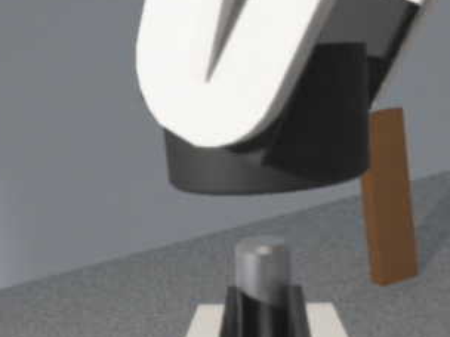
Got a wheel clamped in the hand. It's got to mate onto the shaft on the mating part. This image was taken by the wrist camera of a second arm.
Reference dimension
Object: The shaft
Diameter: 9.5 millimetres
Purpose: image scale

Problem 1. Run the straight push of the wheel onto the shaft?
No. Swing the wheel's rear end 3° right, pivoting on its leading end. Move the wheel 1.1 mm left and 1.8 mm towards the camera. Then guide it straight on.
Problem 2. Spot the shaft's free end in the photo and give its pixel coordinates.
(263, 241)
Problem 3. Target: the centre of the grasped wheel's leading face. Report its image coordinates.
(267, 176)
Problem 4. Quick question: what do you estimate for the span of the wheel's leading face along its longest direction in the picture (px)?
201 px
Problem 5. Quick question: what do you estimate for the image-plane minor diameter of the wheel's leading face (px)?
32 px
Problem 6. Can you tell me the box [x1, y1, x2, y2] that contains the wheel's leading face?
[169, 161, 369, 197]
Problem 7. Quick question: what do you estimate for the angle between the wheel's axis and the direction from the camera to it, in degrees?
81°
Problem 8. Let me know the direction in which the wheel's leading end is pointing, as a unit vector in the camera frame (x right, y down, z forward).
[0.09, 0.97, 0.24]
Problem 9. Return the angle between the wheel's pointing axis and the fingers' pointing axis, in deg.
28°
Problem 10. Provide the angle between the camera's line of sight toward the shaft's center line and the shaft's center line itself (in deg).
75°
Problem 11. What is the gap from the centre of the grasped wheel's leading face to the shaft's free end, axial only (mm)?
10.6 mm
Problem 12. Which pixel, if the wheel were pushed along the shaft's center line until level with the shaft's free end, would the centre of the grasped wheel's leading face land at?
(269, 238)
